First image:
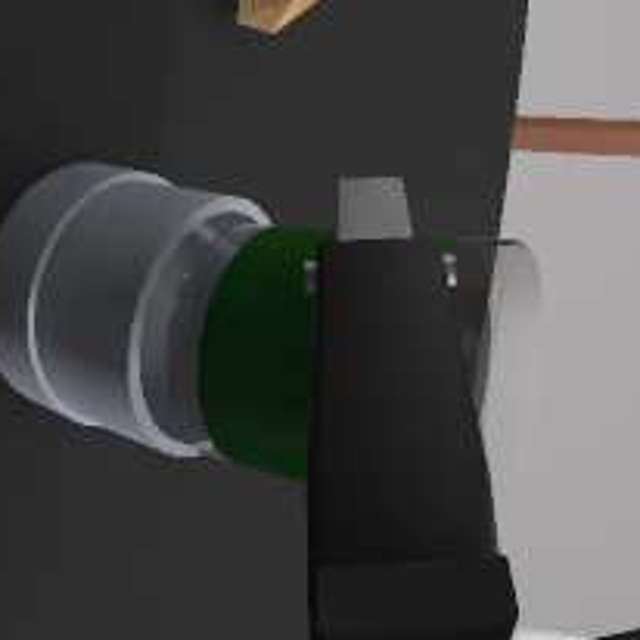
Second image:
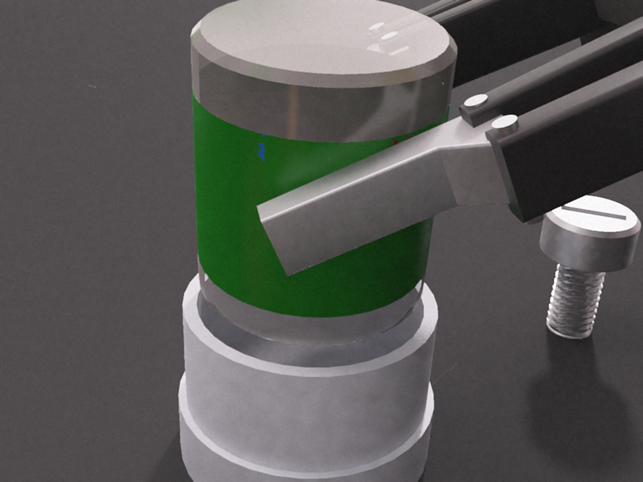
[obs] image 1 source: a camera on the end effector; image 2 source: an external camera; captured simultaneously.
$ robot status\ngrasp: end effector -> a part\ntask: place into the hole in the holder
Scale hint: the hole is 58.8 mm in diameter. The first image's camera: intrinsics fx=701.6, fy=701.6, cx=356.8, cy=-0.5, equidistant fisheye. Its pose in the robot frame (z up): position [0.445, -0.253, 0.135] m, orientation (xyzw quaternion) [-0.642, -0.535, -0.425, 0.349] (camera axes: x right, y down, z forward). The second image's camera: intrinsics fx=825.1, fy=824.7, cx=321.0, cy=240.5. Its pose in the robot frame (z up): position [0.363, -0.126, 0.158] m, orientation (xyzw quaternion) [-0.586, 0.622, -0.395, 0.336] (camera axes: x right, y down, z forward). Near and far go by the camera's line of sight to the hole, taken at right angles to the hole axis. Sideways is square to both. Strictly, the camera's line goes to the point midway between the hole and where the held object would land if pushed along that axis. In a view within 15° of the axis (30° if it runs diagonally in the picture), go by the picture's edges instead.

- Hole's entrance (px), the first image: (218, 329)
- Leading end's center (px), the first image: (237, 341)
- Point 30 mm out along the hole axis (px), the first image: (333, 358)
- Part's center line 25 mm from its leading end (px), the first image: (332, 358)
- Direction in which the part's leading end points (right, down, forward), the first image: [-0.91, 0.08, 0.41]
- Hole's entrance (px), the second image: (310, 300)
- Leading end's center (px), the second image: (311, 279)
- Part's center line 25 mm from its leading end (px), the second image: (315, 195)
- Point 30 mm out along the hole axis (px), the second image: (315, 194)
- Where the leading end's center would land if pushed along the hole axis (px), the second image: (310, 296)
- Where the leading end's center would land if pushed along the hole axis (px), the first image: (219, 336)
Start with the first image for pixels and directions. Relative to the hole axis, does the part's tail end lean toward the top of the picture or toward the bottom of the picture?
Up
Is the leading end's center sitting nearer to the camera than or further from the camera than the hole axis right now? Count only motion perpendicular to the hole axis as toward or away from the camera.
Further
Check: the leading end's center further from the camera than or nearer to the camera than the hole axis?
Further
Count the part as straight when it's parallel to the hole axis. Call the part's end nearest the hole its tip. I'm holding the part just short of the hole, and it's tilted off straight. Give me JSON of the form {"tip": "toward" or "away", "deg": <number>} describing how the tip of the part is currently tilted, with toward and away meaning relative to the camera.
{"tip": "away", "deg": 3}
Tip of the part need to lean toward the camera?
Yes
